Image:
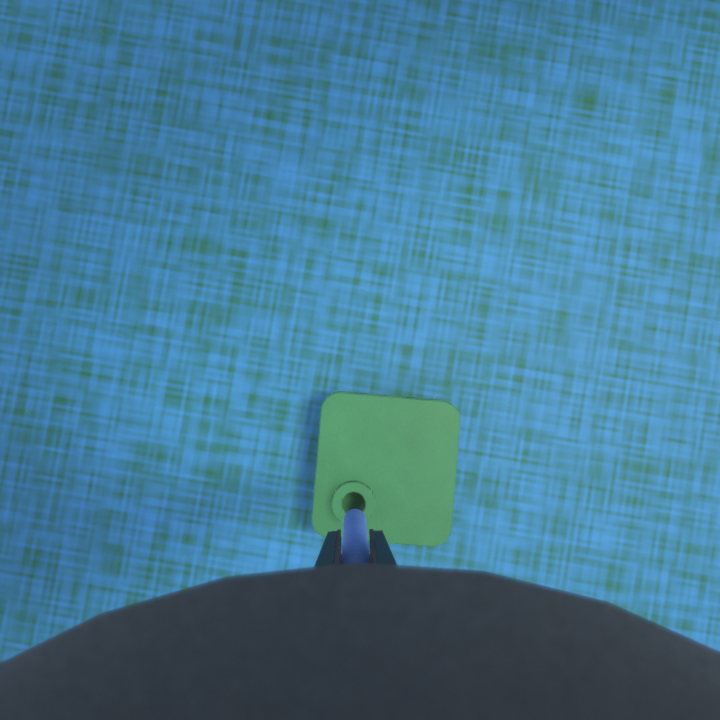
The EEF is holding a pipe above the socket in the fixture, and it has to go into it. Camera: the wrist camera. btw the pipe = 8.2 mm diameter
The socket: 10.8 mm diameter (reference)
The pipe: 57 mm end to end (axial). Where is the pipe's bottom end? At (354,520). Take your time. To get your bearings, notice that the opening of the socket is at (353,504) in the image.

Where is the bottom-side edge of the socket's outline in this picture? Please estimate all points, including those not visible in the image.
(353,516)
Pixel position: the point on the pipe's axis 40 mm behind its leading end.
(355,560)
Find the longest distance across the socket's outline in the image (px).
24 px
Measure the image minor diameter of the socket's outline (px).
23 px
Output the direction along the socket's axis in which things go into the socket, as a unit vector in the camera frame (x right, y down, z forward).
[-0.01, 0.03, 1.00]
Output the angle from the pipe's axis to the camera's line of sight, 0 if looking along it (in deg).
16 deg
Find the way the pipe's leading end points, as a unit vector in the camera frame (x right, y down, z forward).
[-0.02, 0.03, 1.00]
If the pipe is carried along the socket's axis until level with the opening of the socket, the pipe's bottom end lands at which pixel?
(354,491)
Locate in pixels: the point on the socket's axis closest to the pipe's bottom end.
(353,535)
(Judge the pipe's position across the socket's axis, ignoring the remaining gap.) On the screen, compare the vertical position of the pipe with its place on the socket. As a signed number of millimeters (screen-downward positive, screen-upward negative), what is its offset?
-5.6 mm
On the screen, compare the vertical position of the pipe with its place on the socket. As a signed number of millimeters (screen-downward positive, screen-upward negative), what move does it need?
+5.6 mm
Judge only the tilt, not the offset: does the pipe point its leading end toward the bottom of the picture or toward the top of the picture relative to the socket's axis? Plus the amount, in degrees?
0 deg
